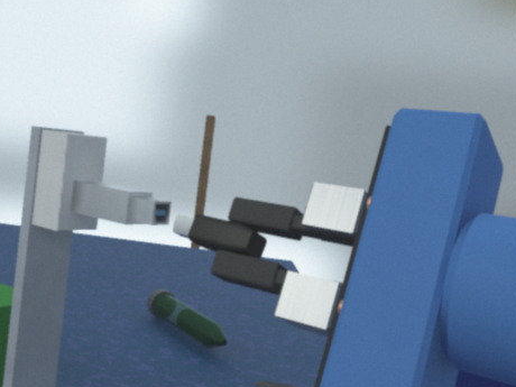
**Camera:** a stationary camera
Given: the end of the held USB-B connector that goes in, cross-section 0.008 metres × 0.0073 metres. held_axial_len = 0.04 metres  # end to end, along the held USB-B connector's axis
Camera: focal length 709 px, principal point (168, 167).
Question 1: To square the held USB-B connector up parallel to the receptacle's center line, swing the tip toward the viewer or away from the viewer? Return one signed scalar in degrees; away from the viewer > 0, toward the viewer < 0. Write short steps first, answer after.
Tip at (179, 225)
30 mm back along its center line: (235, 239)
If it were straight, that would be at (240, 239)
The difference has a component of 4.8 px toward the viewer
At about 1.52 px/mm, that's 4.8 / 1.52 = 3.2 mm
Its back end leans asin(3.2 / 30) = 6° that way, so its tip points away from the viewer
Answer: -6
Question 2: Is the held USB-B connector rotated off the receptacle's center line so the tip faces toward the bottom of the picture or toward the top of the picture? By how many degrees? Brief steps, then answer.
Tip at (179, 225)
30 mm back along its center line: (235, 239)
If it were straight, that would be at (240, 239)
The difference has a component of 1.4 px toward the bottom of the picture
At about 2.7 px/mm, that's 1.4 / 2.7 = 0.5 mm
Its back end leans asin(0.5 / 30) = 1° that way, so its tip points toward the top of the picture
Answer: up, 1°
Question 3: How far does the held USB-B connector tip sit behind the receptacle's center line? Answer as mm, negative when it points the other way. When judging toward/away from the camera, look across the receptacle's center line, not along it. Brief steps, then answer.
Tip at (179, 225), receptacle at (161, 213)
Gap along the axis ≈ 13.0 mm
Pushed straight in, it lands at (156, 220)
Its miss has a component of 3.9 px toward the viewer
Scale that way ≈ 1.57 px/mm
Offset = 3.9 / 1.57 = 2.5 mm
Answer: -2.5
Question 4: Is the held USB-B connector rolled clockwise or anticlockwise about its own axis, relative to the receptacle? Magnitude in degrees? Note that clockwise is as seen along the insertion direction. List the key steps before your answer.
Across its tip, its midline runs from (176, 234) to (183, 217)
Matched to the receptacle, that would run from (178, 234) to (181, 216)
So it's rolled about 21° clockwise
Answer: clockwise, 21°
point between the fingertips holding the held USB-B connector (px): (229, 238)
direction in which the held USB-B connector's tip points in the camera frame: [-0.67, -0.11, 0.73]
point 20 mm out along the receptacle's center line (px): (199, 221)
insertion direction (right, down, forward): [-0.75, -0.12, 0.65]
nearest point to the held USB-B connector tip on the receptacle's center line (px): (185, 218)
